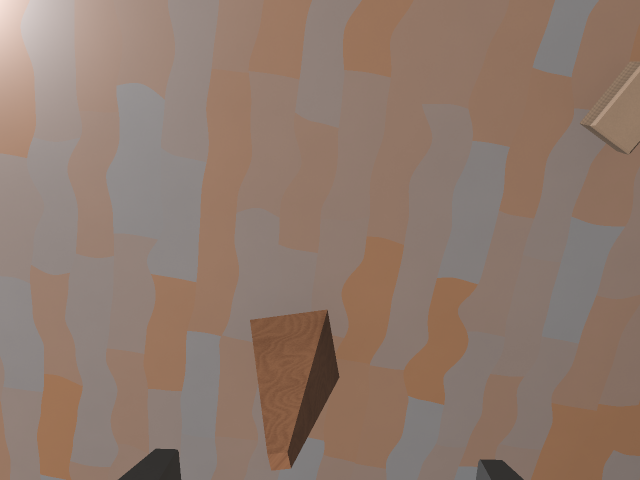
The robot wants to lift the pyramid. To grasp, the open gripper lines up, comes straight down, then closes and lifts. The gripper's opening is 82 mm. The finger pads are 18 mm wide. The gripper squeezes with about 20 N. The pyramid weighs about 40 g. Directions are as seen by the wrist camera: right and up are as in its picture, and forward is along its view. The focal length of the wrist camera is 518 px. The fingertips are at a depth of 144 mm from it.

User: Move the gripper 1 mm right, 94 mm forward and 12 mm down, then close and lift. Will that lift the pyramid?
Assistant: Yes.
